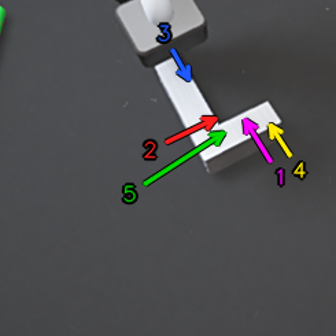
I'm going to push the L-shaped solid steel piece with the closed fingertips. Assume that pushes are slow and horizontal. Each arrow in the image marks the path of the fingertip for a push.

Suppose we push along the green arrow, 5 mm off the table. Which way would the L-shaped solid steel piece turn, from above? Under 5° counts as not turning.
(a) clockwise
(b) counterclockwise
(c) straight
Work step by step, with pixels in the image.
The push goes from [145, 183] to [223, 133].
In the image, it goes mostly right.
The center of mass is at [209, 117]. Projected to the push's height, it's at [210, 121].
The push's line passes below the center of mass.
Pushing right, below the center of mass, turns it counterclockwise.
Answer: b
